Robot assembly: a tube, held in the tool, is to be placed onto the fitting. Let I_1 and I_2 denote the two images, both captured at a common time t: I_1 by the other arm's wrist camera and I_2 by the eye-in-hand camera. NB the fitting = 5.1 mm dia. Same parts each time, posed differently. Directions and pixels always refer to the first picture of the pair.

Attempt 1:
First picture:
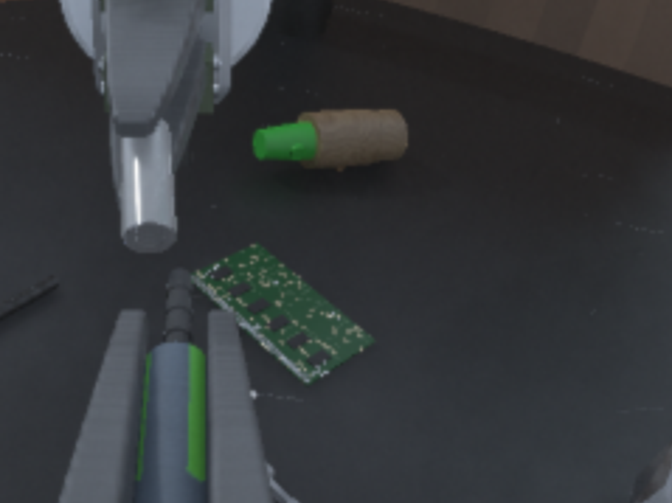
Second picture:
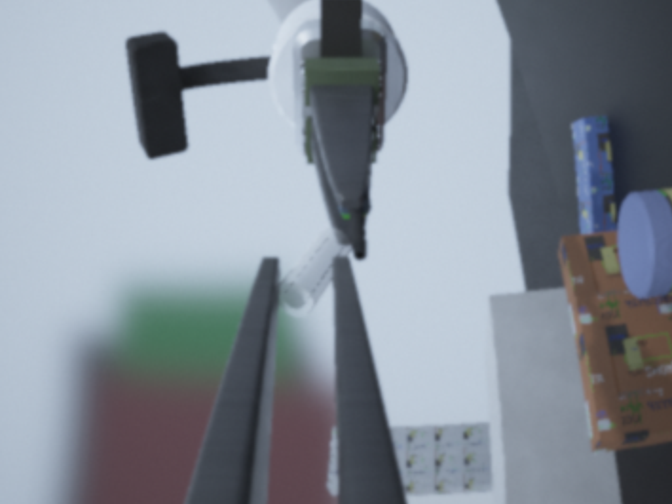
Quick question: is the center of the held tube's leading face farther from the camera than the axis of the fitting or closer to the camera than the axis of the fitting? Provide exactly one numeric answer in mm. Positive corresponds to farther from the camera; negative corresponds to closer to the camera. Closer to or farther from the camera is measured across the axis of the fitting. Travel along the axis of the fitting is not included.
-6.8
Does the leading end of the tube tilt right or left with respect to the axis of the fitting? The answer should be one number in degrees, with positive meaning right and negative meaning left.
6.1
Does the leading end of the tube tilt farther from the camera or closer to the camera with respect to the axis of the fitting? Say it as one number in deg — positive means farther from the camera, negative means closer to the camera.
21.1
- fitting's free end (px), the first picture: (180, 277)

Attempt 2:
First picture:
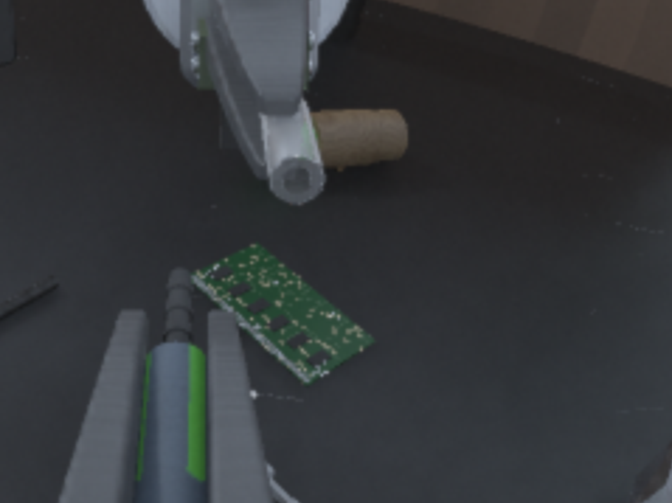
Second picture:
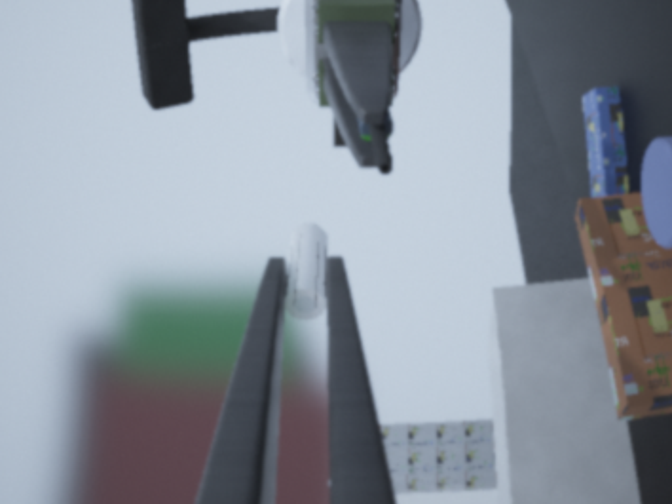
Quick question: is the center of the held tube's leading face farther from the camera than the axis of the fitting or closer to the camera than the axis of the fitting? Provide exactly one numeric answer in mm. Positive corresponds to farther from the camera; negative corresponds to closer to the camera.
-18.8
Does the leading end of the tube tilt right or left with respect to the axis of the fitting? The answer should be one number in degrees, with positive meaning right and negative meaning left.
-0.3
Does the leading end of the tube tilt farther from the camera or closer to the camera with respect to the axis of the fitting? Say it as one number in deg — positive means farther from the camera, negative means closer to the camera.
1.4
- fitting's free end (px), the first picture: (180, 277)

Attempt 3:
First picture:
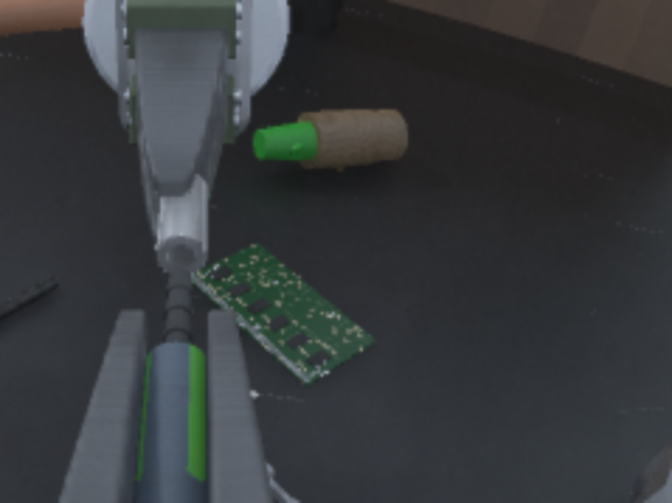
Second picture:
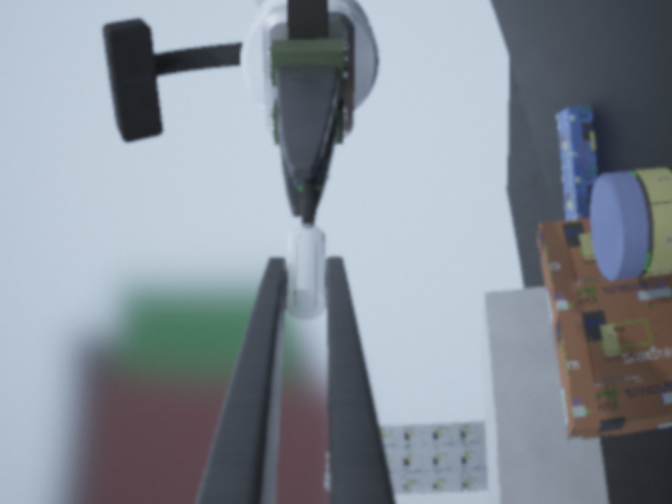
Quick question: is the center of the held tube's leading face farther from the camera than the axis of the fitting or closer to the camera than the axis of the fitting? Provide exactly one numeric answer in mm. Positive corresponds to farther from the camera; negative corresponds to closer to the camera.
0.0
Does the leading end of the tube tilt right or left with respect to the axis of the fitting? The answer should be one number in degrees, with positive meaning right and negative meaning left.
0.0
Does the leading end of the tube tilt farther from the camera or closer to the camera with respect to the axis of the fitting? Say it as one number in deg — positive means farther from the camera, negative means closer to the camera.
0.0
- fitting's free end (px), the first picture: (180, 277)
